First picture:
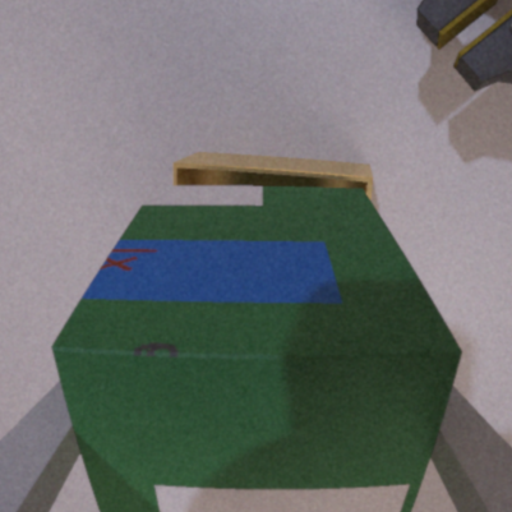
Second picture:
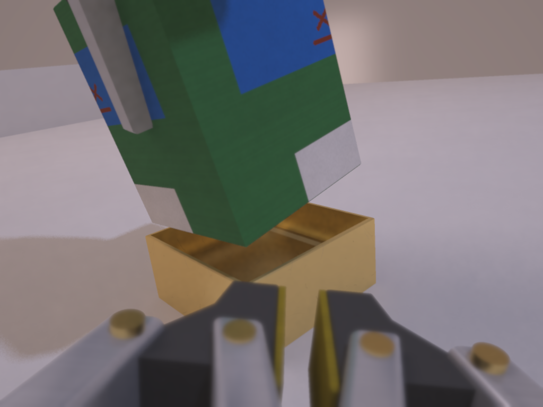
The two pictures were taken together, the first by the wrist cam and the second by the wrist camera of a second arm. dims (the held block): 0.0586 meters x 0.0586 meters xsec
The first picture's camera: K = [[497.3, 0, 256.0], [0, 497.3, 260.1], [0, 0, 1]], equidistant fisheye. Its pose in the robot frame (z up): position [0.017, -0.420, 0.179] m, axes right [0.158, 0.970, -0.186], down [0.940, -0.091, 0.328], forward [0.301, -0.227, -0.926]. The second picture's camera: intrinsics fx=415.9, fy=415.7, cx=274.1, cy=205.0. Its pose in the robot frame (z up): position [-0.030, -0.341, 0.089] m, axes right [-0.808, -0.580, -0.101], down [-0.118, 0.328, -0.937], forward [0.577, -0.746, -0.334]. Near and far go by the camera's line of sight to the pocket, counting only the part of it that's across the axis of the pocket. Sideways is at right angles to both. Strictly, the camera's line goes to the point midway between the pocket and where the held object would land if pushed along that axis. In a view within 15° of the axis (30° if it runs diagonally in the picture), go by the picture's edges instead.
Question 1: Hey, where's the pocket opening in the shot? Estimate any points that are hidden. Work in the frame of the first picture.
(265, 265)
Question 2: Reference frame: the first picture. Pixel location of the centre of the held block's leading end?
(257, 279)
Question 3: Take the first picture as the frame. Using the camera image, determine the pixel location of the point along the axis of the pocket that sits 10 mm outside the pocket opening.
(259, 276)
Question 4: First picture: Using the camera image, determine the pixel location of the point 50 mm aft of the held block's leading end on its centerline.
(256, 385)
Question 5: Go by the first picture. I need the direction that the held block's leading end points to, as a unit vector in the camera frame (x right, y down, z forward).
[0.01, -0.42, 0.91]
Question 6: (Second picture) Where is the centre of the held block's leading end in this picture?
(253, 194)
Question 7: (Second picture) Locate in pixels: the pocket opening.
(257, 226)
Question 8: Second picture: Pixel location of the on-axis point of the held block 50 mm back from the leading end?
(207, 61)
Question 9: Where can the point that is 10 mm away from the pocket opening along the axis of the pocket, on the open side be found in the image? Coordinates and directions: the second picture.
(254, 202)
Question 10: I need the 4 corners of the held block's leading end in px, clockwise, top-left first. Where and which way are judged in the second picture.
(152, 223), (258, 162), (361, 164), (246, 248)
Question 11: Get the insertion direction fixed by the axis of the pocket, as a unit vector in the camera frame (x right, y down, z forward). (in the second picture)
[0.10, 0.94, 0.33]
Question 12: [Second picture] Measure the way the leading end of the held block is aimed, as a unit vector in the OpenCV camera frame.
[0.29, 0.88, 0.37]
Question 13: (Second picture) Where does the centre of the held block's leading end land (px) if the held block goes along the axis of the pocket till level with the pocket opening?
(257, 226)
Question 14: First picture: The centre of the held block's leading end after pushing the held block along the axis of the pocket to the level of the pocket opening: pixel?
(265, 264)
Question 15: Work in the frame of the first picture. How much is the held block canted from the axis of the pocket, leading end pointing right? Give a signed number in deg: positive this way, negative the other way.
-12
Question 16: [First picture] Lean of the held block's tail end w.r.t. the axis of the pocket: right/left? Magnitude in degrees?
Right, 12 degrees
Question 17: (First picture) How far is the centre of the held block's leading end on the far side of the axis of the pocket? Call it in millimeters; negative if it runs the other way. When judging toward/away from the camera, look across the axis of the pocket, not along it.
-0.2
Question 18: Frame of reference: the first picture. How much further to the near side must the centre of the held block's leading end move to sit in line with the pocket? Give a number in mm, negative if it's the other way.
-0.2
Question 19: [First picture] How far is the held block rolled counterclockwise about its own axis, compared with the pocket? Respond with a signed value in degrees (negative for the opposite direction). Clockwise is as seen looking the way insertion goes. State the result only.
1
